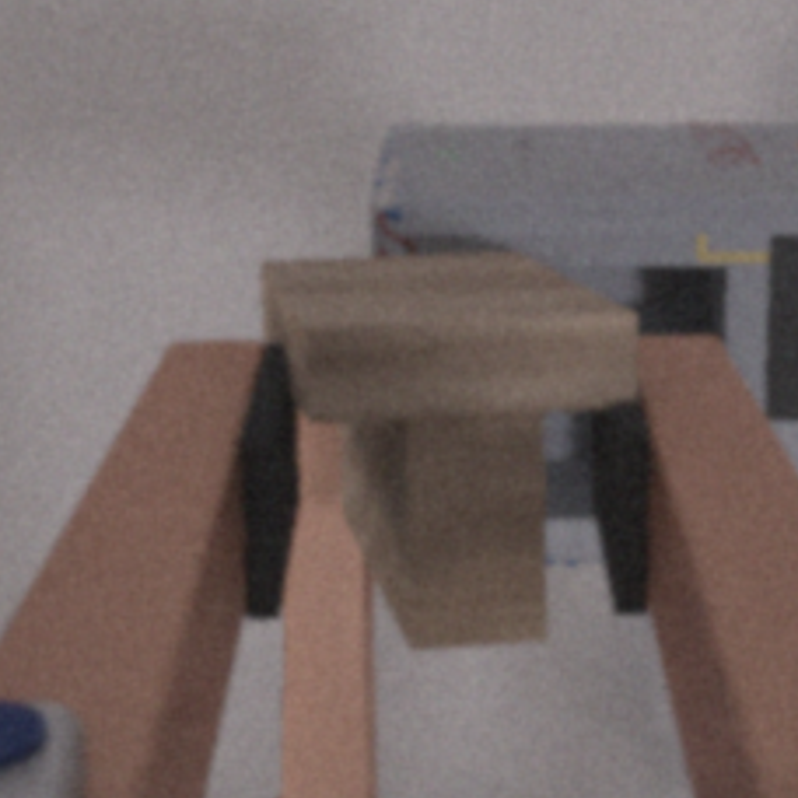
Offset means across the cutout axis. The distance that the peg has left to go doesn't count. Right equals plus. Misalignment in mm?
-14.3 mm
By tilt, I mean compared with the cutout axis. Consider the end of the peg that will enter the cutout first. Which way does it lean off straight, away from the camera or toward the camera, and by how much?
Away from the camera, 9°
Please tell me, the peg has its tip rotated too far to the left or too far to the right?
Too far to the left.
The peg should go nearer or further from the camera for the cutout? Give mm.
Further, 1.9 mm.
